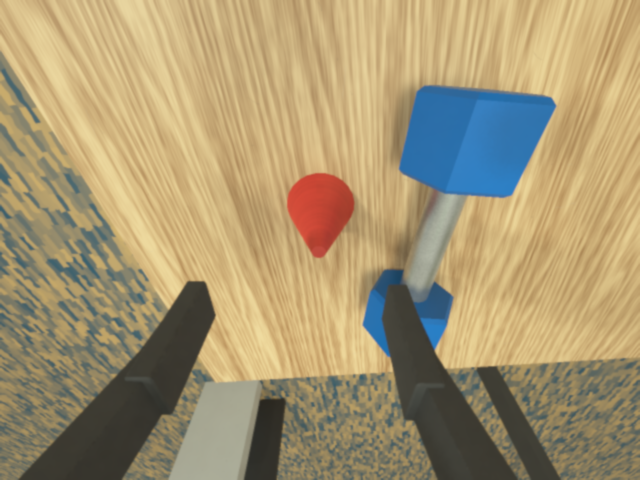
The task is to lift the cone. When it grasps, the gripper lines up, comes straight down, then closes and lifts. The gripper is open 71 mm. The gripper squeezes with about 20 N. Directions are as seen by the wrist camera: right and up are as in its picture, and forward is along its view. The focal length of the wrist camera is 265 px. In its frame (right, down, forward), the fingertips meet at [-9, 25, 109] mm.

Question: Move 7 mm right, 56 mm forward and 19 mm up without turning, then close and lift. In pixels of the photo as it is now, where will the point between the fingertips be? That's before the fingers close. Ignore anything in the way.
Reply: [317, 249]

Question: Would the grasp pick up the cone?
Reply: Yes.
